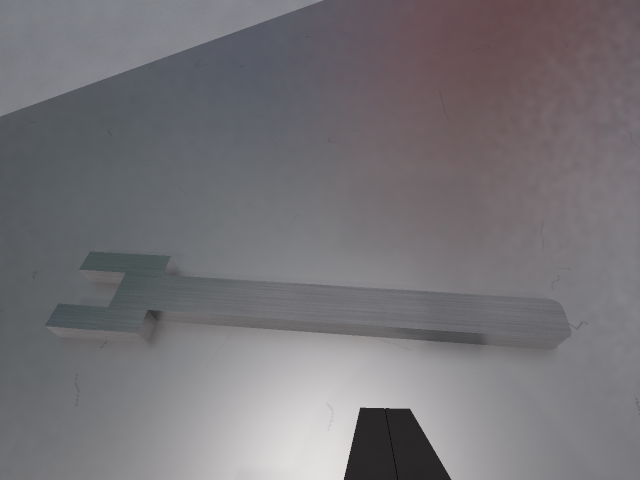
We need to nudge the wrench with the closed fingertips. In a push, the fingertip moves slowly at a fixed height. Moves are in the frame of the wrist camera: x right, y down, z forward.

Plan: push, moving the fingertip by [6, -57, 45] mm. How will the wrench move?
It slides, and turns counterclockwise by about 35° (seen from above).
